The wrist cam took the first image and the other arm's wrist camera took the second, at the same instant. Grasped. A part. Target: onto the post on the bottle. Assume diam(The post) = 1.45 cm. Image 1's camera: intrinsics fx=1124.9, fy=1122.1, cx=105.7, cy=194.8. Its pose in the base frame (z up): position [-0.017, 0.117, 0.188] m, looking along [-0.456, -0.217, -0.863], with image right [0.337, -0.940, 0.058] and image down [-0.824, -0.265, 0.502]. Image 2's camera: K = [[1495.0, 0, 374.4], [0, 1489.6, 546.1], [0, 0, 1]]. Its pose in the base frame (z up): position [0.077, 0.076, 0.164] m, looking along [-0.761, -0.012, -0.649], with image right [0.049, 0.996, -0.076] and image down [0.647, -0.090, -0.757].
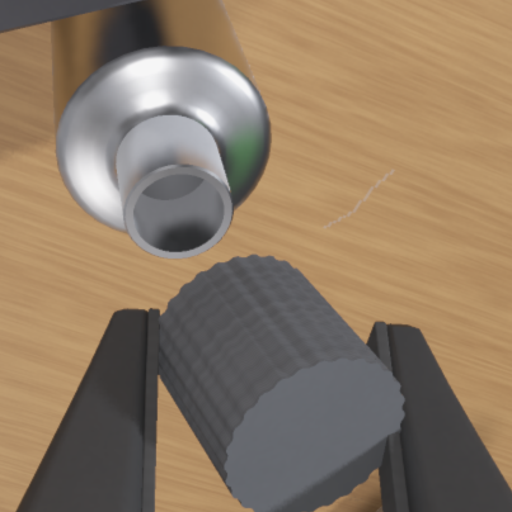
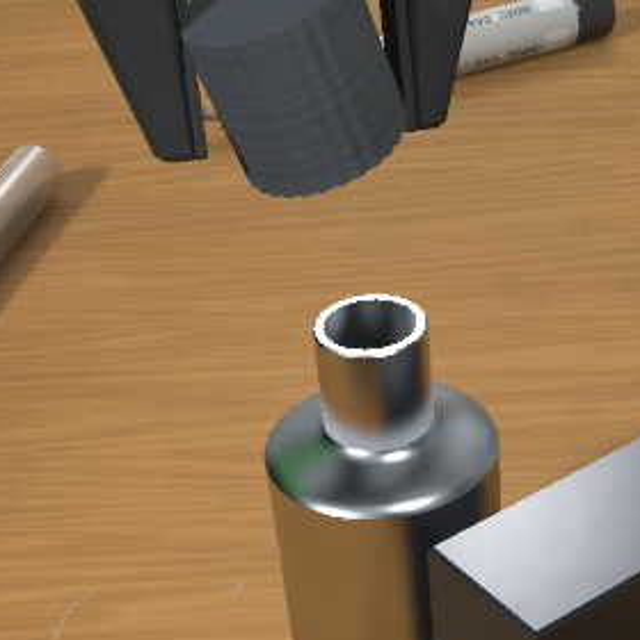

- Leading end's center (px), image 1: (233, 329)
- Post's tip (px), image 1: (178, 214)
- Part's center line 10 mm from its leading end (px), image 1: (274, 384)
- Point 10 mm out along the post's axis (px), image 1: (188, 256)
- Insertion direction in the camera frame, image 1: [-0.06, -0.50, 0.86]
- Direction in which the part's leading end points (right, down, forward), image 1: [-0.33, -0.47, 0.82]
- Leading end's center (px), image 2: (326, 143)
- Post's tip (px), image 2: (370, 323)
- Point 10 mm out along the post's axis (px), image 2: (363, 253)
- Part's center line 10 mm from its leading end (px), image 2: (294, 67)
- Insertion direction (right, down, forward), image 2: [0.08, 0.76, 0.65]
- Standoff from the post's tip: 25 mm
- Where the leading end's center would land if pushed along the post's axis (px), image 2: (345, 330)
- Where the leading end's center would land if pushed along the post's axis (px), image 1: (203, 213)
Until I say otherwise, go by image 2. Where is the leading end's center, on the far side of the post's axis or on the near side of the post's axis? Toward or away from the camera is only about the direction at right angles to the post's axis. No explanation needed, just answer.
Near side
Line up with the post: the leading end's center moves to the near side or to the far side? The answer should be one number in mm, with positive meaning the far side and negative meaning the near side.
1
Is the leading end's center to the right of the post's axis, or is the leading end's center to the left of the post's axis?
Left
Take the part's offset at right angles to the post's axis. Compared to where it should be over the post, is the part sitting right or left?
left
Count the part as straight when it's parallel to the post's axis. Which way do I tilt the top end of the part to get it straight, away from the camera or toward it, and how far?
Away from the camera, 6 degrees
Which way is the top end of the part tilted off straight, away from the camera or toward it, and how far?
Toward the camera, 6 degrees
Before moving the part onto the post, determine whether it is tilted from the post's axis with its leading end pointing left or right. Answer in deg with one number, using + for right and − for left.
15
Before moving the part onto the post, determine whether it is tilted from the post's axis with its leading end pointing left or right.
Right
